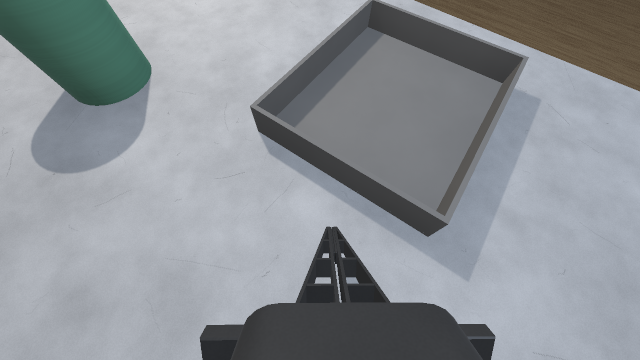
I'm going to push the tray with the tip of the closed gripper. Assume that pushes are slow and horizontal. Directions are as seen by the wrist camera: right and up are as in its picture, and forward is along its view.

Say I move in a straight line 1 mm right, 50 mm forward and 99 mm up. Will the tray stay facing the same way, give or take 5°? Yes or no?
No

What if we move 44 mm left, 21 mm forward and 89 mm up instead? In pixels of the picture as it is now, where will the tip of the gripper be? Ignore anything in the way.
(273, 111)
